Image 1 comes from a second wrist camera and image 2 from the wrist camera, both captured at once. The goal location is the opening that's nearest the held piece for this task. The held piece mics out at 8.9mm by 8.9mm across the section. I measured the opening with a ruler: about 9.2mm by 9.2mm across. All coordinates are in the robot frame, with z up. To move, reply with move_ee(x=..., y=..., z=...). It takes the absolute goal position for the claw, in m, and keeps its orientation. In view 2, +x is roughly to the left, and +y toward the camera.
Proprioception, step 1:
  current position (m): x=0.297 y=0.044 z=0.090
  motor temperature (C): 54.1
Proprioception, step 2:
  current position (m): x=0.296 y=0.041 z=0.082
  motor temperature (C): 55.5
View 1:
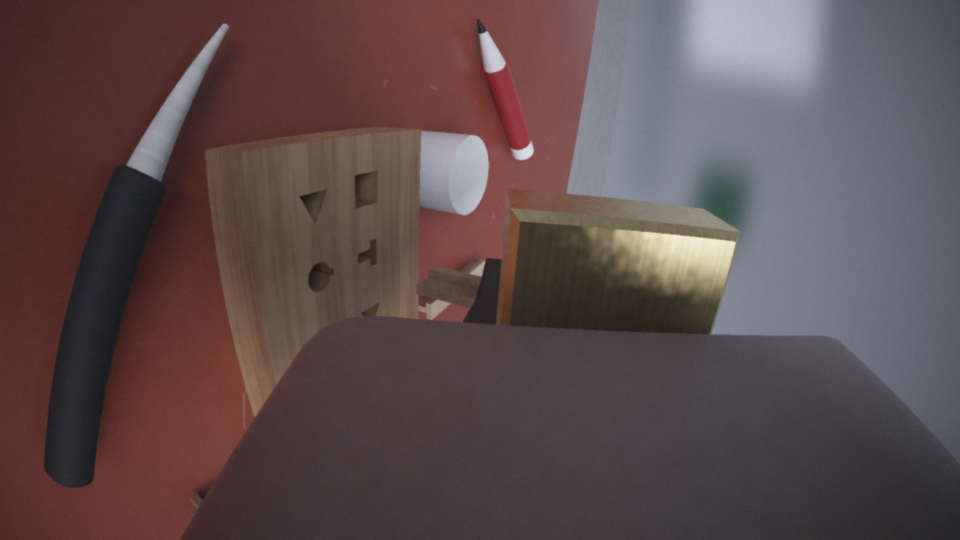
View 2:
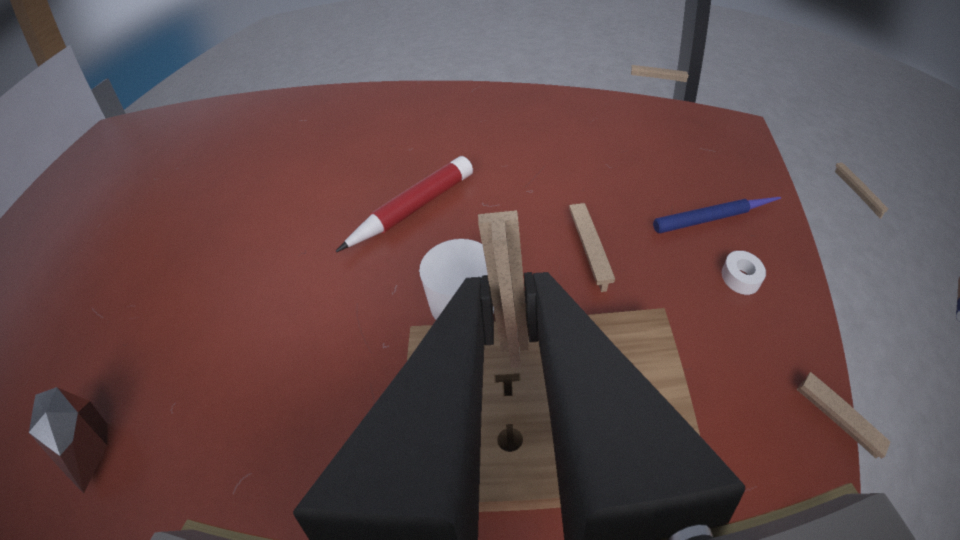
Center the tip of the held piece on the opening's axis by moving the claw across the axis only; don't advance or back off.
move_ee(x=0.299, y=0.039, z=0.082)
